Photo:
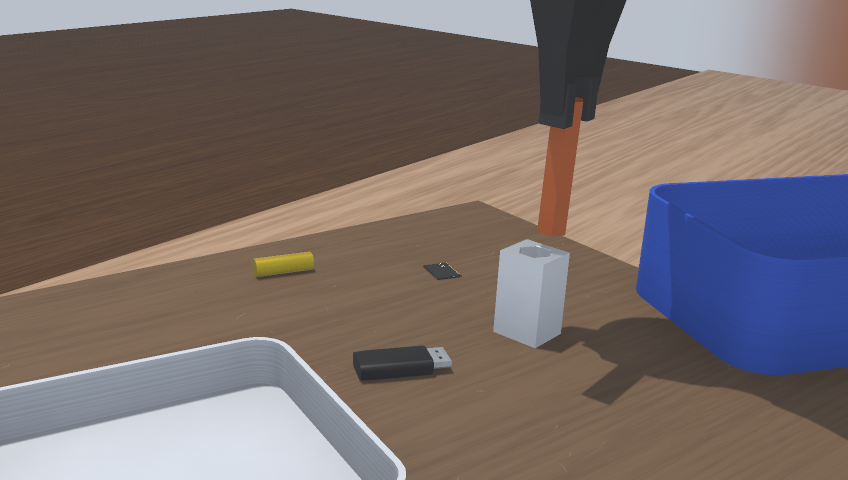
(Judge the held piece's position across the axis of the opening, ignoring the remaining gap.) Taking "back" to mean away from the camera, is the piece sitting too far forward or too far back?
too far back
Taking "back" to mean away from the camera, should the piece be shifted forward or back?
forward
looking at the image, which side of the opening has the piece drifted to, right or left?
right
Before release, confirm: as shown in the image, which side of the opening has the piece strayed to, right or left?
Right
